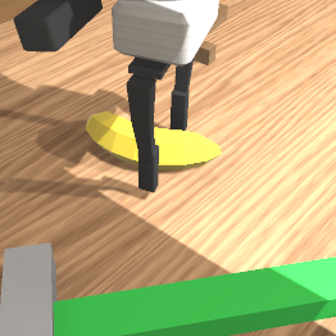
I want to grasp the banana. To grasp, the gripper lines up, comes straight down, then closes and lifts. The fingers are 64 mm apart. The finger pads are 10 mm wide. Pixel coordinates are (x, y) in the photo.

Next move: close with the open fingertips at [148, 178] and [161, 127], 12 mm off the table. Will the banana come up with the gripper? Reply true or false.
true
